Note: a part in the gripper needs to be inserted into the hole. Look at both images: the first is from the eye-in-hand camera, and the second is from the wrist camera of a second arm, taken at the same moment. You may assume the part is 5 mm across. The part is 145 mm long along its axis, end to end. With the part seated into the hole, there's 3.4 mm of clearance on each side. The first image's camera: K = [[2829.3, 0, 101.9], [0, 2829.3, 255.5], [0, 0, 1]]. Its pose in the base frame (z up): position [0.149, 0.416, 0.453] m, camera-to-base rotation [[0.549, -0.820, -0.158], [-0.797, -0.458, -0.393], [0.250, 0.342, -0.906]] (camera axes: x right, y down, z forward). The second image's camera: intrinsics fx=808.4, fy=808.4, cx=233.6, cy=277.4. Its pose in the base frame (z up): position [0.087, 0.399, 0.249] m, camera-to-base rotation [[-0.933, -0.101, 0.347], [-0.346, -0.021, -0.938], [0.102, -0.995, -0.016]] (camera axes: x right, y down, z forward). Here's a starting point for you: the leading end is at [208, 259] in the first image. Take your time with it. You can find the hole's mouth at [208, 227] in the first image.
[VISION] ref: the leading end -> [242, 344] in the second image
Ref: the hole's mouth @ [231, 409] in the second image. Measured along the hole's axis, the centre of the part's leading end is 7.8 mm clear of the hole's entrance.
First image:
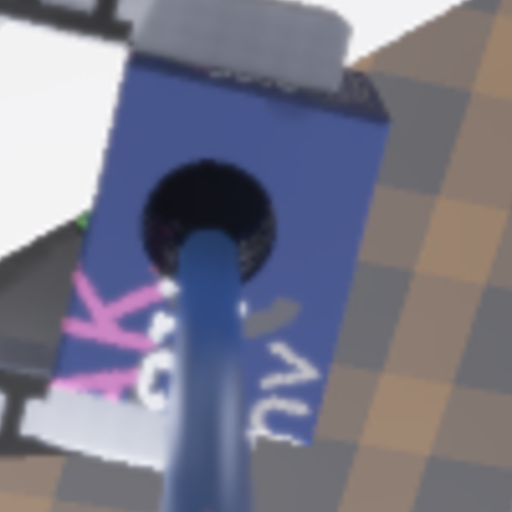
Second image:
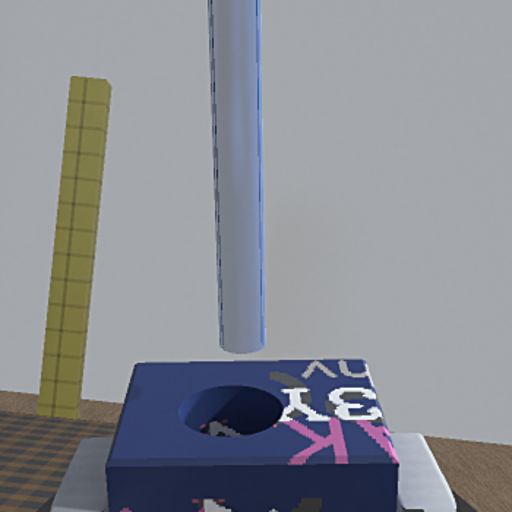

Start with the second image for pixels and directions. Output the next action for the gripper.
It's lined up and straight, so push it straight in.
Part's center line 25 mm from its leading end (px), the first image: [208, 313]
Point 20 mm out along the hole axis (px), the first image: [208, 265]
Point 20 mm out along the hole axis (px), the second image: [226, 239]
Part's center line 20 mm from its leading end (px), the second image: [238, 163]
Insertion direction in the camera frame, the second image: [0.02, 0.94, 0.34]
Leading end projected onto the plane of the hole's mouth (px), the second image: [243, 407]
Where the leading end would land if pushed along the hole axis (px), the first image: [209, 244]
